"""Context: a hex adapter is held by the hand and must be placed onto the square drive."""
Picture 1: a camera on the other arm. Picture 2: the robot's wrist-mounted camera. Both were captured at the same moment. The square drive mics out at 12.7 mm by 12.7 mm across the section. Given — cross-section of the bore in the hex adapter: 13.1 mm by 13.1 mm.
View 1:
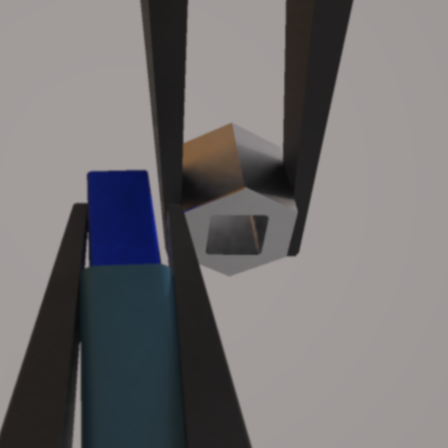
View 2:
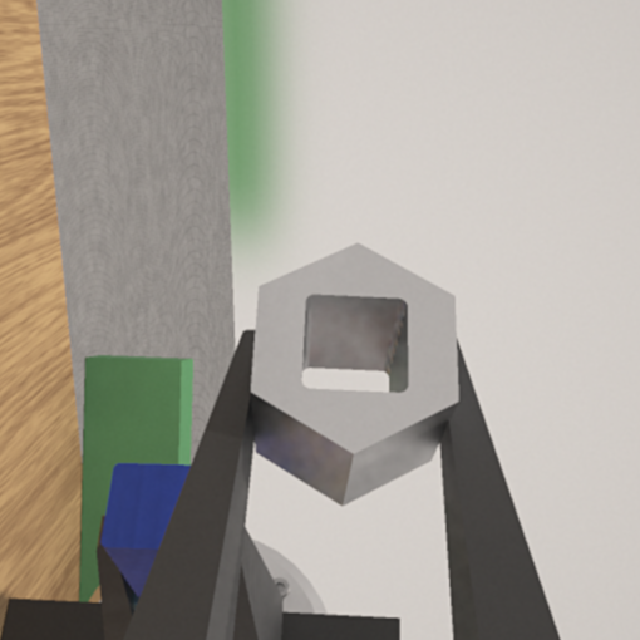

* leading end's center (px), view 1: (236, 235)
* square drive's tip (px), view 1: (117, 194)
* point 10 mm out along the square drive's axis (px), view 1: (115, 167)
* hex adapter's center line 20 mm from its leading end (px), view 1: (226, 177)
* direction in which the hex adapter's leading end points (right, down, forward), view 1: [0.00, 0.67, -0.74]
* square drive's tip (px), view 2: (151, 505)
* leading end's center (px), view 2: (344, 410)
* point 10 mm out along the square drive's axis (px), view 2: (138, 478)
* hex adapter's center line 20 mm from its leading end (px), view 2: (354, 353)
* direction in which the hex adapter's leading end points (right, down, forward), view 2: [-0.03, 0.45, 0.89]
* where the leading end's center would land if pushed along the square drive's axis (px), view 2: (344, 417)
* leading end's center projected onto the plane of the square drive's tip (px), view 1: (238, 242)

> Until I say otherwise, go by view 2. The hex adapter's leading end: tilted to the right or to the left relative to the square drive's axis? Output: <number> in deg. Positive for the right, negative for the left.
-2

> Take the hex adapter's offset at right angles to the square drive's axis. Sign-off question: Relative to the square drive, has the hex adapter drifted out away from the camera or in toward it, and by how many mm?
Out away from the camera, 7 mm

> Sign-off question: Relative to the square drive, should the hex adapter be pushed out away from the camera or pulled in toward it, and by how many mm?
In toward the camera, 7 mm

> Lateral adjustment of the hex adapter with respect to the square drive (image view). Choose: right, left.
Left

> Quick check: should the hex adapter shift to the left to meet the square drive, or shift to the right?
It should shift to the left.

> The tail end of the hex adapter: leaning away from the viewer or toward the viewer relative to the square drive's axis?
toward
